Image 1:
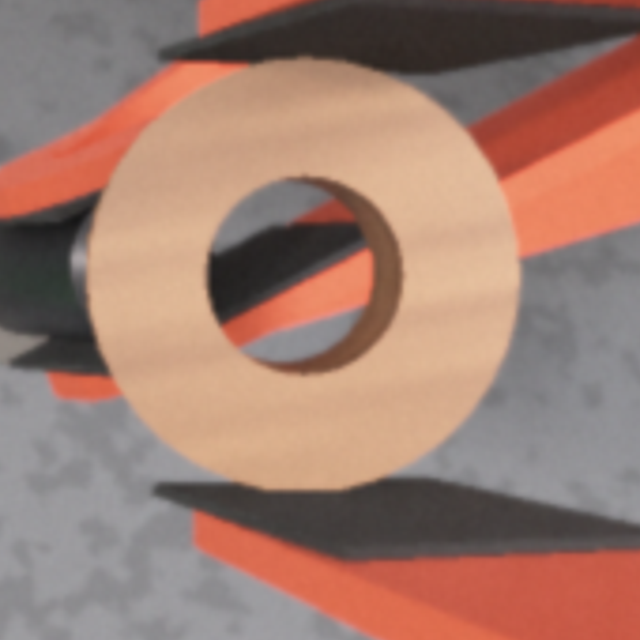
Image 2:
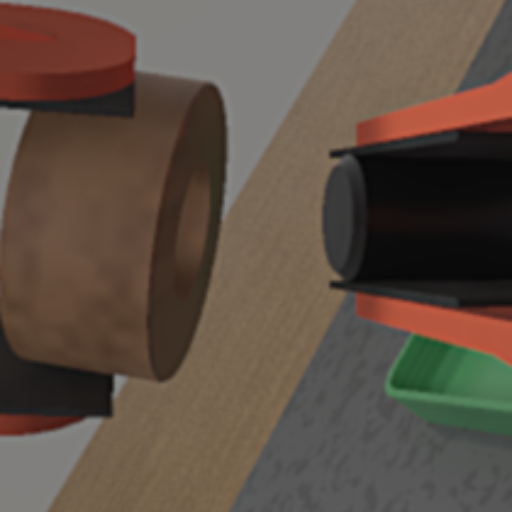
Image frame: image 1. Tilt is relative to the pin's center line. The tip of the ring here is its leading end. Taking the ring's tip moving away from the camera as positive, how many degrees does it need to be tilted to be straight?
-23°
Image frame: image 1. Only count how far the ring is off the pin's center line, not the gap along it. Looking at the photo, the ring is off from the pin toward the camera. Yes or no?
No
